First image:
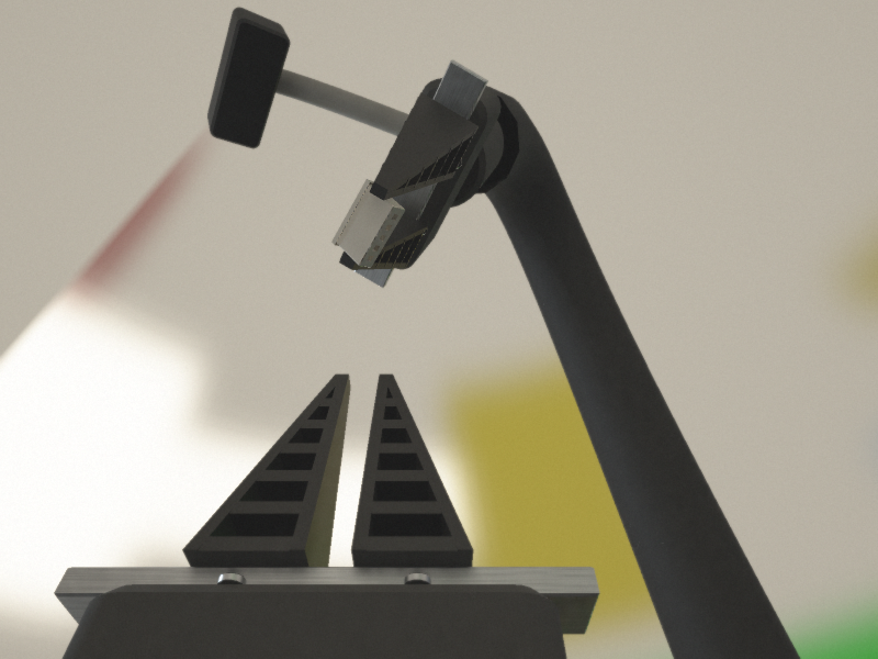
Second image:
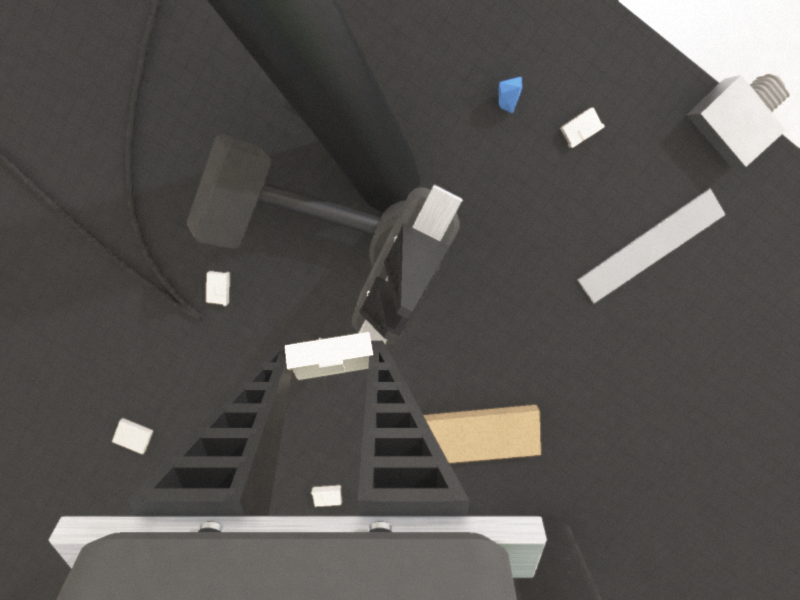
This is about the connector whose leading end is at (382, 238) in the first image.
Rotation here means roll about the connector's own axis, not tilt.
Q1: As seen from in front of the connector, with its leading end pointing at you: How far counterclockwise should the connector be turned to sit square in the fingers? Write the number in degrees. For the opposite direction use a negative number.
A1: 10.1
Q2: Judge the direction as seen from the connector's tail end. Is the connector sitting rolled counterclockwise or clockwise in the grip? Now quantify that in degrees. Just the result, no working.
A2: Counterclockwise, 10.1 deg
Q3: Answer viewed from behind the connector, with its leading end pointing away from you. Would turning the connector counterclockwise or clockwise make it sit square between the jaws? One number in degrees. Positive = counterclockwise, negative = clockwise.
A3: -10.1
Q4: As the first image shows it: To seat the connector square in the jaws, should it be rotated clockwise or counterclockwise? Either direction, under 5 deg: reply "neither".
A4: Counterclockwise
